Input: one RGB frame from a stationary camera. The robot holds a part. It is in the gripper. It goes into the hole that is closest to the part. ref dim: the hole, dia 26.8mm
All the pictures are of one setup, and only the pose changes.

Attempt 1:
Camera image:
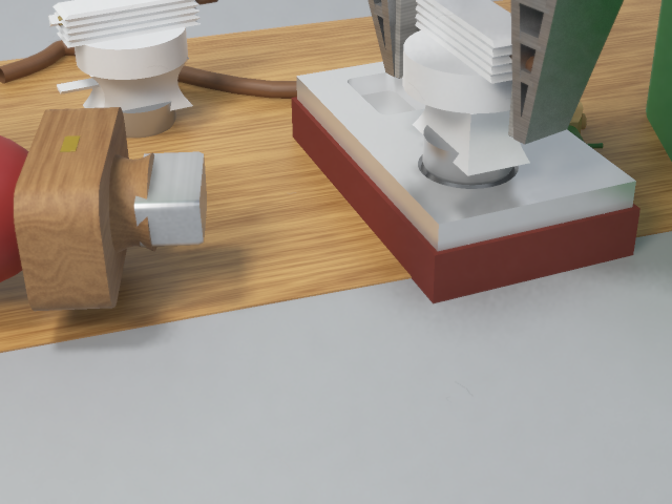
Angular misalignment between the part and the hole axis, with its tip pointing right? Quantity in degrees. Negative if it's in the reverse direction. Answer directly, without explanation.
0
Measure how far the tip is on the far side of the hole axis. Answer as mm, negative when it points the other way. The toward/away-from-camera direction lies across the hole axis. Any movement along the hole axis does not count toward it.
-0.1
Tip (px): (468, 164)
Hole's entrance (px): (467, 164)

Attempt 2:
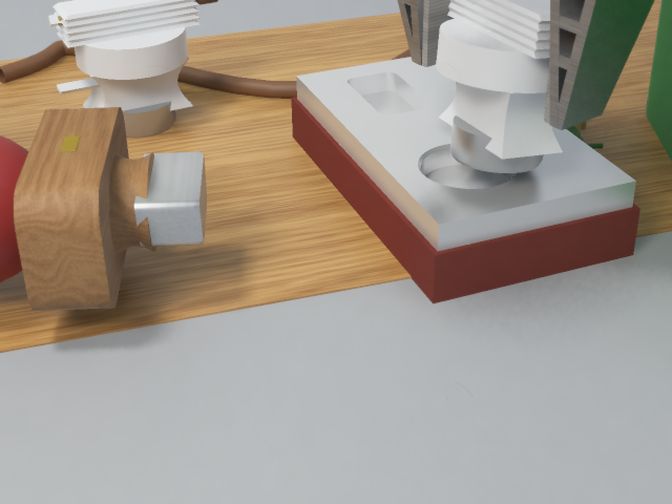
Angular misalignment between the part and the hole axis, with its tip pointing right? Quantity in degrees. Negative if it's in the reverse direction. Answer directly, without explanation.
-3
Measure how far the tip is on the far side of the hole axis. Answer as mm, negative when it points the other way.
-2.6
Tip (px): (495, 157)
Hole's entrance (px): (467, 164)

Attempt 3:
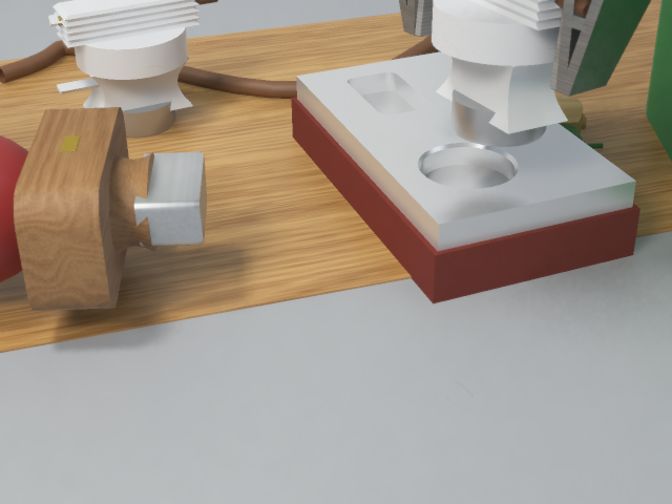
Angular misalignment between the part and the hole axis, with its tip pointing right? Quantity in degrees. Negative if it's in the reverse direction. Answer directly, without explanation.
0
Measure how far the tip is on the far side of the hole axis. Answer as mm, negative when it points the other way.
-5.4
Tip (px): (498, 129)
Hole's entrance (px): (467, 164)
